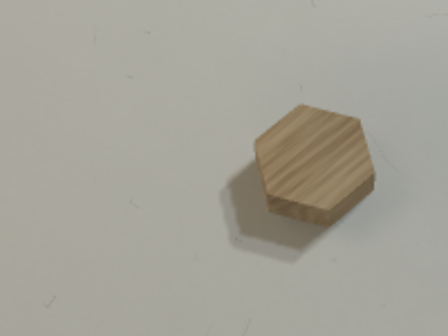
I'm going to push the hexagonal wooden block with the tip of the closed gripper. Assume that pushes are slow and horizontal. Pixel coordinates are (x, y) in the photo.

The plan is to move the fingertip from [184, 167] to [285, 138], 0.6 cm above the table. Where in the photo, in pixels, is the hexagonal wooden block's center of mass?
[314, 165]

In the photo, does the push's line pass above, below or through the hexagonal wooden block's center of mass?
Above it

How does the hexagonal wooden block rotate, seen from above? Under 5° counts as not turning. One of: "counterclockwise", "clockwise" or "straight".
clockwise
